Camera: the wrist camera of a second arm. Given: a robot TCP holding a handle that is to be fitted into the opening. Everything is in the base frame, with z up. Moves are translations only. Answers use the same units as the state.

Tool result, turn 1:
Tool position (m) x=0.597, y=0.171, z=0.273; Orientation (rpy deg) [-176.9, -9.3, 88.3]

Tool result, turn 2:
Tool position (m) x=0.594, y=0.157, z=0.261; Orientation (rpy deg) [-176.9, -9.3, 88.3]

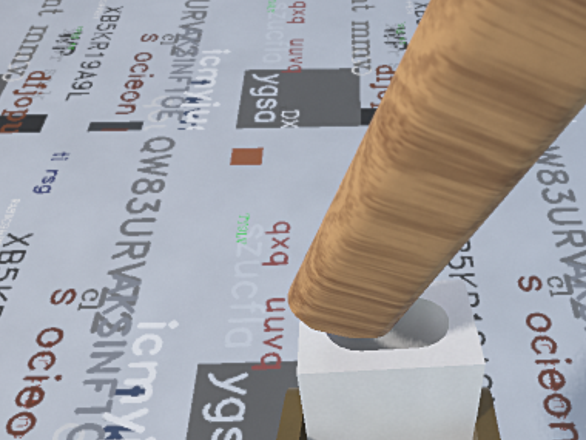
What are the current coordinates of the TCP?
x=0.594, y=0.157, z=0.261
